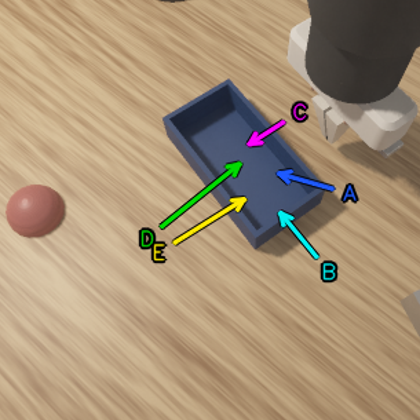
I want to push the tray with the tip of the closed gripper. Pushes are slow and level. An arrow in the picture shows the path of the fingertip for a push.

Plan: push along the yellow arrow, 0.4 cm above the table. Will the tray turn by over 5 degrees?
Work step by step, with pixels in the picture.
The push goes from (174, 242) to (243, 199).
In the picture, it goes mostly right.
The center of mass is at (241, 163).
The push's line passes below the center of mass.
Pushing right, below the center of mass, turns it counterclockwise.
Answer: Yes.
